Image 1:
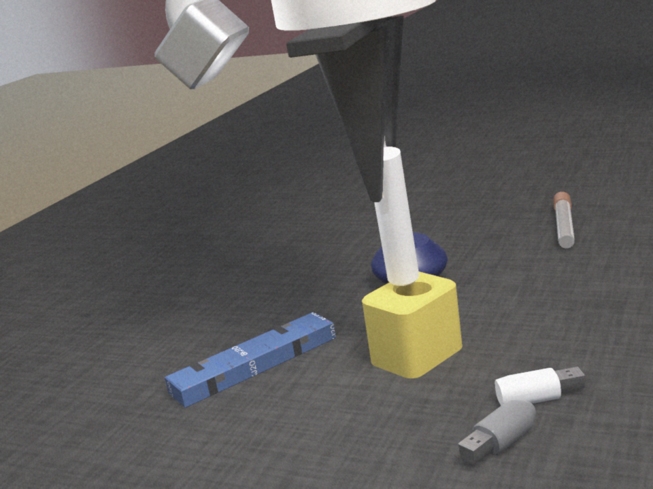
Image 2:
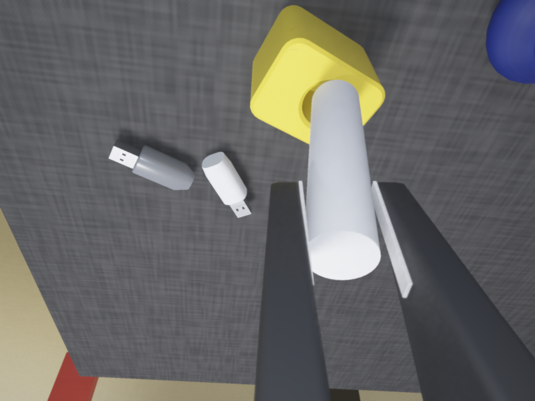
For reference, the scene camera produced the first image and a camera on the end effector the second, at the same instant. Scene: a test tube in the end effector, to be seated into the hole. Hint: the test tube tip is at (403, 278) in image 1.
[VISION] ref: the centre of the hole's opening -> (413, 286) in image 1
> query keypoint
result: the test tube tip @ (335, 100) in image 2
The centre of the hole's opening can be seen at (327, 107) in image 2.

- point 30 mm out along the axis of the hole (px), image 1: (406, 230)
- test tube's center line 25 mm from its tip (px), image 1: (396, 234)
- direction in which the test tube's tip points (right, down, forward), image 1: [0.18, 0.87, 0.46]
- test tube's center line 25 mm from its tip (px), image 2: (336, 142)
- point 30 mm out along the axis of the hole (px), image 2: (340, 158)
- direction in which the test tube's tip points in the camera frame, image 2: [0.11, -0.67, 0.73]
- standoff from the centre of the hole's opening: 4.0 mm
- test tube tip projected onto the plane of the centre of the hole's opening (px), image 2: (333, 95)
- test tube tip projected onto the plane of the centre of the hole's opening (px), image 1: (404, 285)

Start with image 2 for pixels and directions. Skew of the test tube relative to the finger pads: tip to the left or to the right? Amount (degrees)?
7° right

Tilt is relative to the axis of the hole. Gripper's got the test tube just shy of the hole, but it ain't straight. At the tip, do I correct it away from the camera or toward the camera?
Toward

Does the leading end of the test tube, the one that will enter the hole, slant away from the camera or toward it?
away

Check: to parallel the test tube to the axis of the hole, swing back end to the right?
yes

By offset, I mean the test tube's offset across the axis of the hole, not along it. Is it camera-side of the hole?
Yes.

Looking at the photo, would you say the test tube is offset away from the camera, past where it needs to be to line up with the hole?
No
